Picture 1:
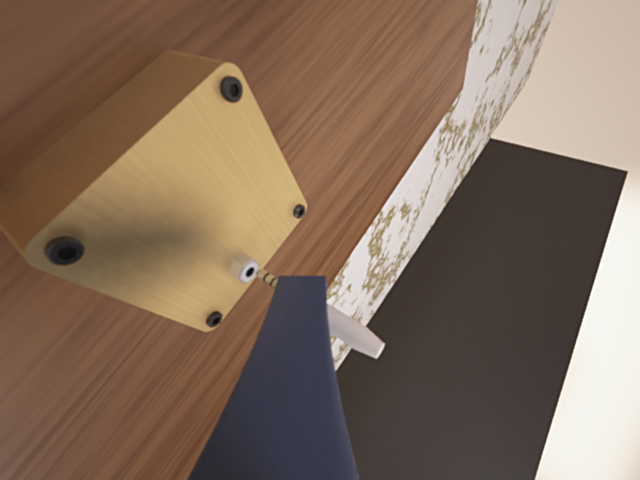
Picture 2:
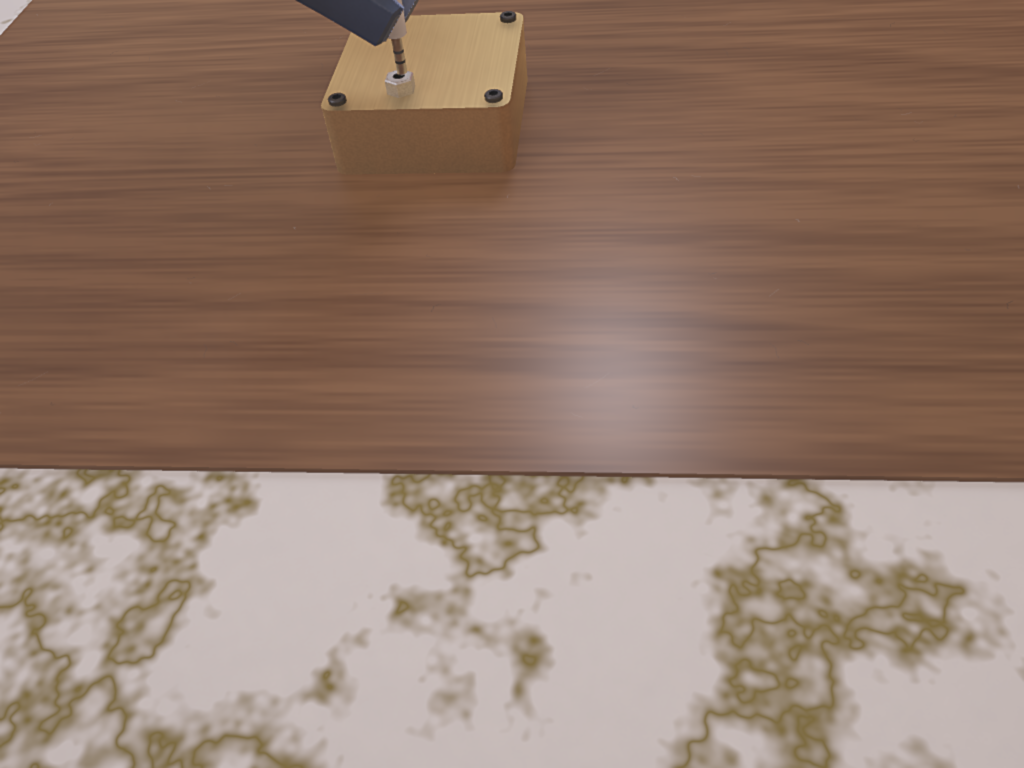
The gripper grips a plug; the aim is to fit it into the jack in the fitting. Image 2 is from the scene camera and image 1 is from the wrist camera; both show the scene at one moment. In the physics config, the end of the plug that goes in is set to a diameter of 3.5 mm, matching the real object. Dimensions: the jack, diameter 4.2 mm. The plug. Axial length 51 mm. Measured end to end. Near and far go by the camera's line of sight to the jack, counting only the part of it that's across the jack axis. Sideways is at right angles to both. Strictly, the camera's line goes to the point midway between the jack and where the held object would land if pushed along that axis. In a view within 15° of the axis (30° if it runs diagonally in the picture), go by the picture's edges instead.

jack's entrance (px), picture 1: (250, 272)
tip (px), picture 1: (258, 272)
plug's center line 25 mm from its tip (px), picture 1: (311, 306)
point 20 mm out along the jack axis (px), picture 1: (290, 299)
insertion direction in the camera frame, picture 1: [-0.80, -0.42, 0.43]
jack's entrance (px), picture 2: (398, 76)
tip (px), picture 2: (402, 73)
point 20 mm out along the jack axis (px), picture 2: (388, 18)
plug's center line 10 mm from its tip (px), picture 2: (397, 45)
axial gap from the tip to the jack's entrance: 0.2 cm
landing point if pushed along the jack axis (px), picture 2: (403, 78)
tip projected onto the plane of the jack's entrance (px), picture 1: (255, 269)
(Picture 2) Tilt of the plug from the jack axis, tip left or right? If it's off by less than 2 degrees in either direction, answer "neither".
neither
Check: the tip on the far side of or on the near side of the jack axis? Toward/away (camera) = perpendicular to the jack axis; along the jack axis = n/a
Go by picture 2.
near side
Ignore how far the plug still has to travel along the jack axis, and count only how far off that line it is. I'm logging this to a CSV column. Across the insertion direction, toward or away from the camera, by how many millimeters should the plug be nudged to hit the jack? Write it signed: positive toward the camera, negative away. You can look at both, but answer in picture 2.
-2
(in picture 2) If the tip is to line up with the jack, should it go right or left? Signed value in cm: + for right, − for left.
-0.1
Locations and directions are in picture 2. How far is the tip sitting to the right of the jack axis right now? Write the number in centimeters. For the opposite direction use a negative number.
+0.1
